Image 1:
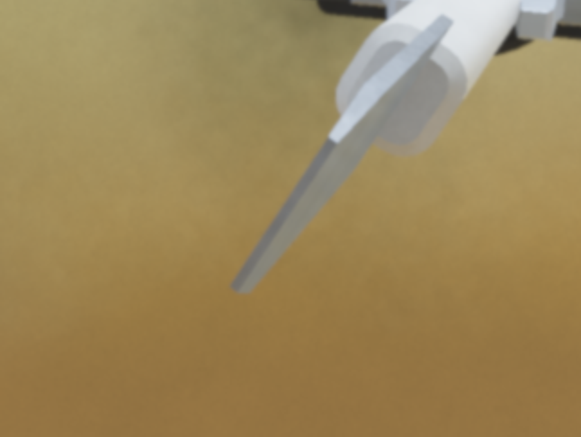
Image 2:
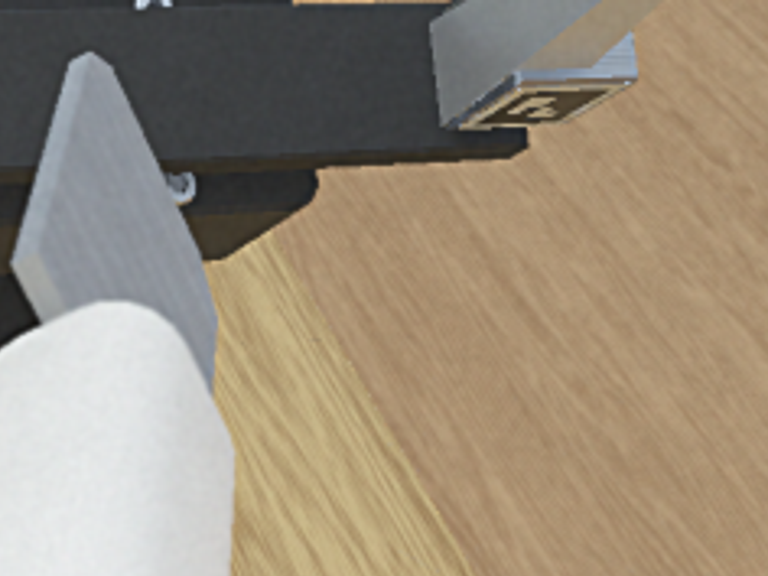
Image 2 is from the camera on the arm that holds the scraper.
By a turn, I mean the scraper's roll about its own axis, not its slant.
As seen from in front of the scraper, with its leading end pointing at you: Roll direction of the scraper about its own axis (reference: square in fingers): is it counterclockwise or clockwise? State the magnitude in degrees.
Clockwise, 28 degrees
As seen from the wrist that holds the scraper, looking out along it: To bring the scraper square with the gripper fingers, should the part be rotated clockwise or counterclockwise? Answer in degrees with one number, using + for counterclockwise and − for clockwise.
-28
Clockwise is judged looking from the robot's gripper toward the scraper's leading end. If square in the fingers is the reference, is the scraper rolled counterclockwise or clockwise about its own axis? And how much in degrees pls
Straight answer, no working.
Counterclockwise, 28 degrees
